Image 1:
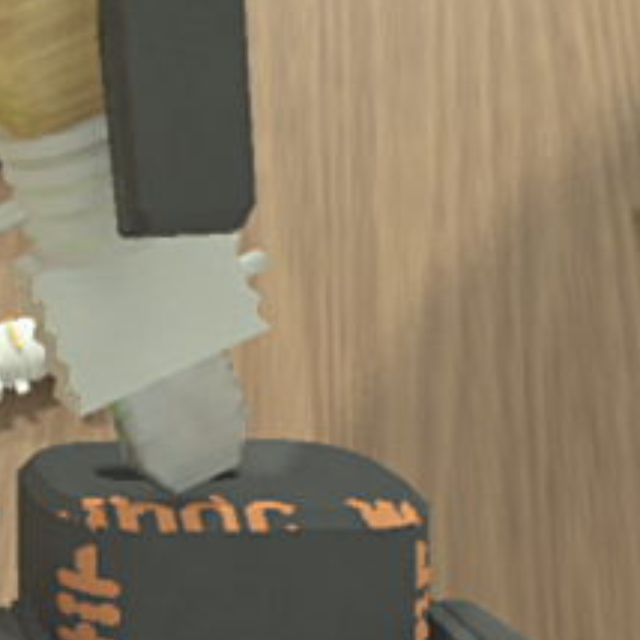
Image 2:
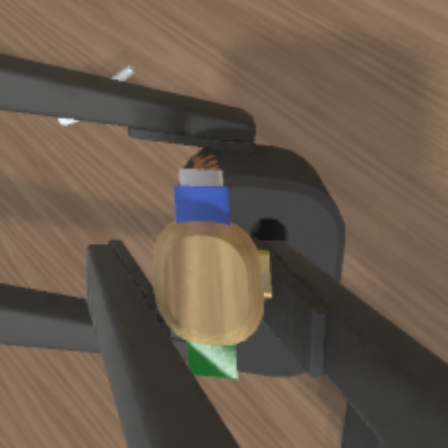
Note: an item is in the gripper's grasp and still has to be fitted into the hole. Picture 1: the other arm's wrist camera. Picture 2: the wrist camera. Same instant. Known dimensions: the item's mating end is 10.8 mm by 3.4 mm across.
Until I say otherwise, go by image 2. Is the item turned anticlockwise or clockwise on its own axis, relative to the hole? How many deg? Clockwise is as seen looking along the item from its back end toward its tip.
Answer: 7° anticlockwise

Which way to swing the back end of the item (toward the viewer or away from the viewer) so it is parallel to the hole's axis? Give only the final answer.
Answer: Away

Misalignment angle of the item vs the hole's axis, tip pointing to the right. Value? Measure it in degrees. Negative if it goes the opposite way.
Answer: 1

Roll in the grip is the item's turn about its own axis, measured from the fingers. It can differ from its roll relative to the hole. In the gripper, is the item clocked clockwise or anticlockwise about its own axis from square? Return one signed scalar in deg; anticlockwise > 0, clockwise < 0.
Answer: -3
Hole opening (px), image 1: [165, 471]
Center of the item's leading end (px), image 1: [200, 473]
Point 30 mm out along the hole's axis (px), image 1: [166, 128]
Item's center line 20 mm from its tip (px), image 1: [122, 259]
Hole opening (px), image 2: [266, 256]
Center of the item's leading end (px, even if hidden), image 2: [212, 257]
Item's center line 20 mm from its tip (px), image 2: [210, 266]
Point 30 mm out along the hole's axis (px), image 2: [309, 368]
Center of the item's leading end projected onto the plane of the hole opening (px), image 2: [211, 250]
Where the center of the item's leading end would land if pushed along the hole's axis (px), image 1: [200, 500]

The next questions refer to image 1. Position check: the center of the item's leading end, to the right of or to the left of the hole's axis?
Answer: Right

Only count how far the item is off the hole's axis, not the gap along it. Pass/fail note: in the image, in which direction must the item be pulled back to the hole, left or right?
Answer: Left

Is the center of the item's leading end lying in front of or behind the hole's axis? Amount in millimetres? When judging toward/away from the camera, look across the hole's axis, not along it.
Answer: 7.6 mm in front

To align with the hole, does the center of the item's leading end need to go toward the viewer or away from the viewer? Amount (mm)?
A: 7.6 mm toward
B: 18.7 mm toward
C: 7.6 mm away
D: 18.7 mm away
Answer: C
